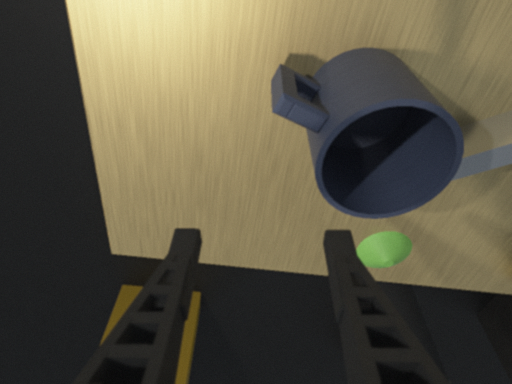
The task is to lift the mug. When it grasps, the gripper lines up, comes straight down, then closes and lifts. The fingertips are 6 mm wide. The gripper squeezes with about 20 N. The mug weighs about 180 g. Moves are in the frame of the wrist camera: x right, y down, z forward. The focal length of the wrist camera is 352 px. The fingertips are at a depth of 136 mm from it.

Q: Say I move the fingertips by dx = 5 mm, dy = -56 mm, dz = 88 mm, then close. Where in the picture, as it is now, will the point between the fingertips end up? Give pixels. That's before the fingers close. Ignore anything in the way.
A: (267, 130)

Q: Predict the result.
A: A finger hits the mug on the way in.

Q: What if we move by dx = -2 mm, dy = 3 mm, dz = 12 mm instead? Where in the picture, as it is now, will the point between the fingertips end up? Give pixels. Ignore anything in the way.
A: (256, 240)

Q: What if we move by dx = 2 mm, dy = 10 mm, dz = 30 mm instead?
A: (266, 250)
